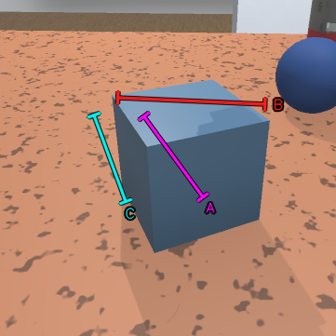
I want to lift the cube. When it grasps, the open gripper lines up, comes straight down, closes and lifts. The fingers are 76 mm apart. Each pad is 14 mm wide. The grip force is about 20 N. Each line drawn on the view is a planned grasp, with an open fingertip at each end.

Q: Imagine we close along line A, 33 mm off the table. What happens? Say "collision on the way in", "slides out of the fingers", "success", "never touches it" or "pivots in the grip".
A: success
